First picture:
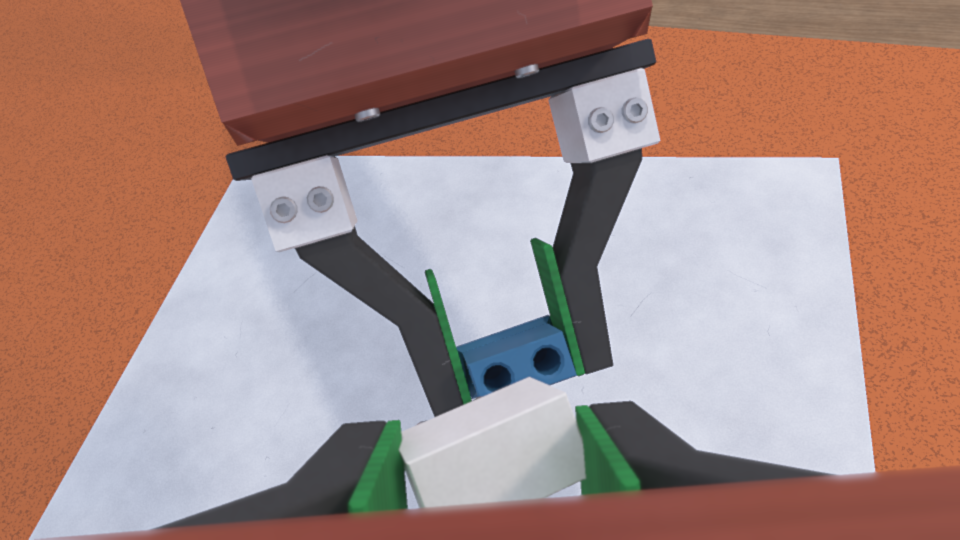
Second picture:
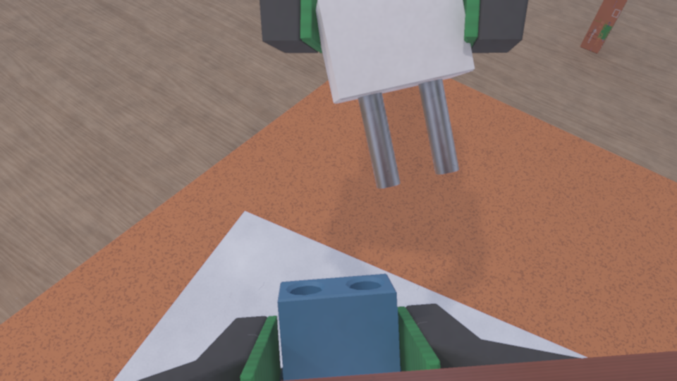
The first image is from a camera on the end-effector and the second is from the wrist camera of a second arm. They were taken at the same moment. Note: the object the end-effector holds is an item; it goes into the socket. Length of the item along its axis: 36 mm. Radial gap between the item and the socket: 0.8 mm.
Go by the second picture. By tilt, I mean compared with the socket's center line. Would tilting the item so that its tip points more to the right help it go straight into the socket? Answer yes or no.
no

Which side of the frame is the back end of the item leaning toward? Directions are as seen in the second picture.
Left

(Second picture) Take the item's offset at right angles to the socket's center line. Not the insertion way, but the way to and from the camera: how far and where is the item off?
3 mm too far from the camera

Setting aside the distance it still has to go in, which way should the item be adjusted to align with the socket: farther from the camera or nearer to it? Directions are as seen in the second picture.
Nearer

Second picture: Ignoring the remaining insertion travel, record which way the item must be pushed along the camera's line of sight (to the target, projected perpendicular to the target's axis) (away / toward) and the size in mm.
Toward, 3 mm

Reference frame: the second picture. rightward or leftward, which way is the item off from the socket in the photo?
rightward
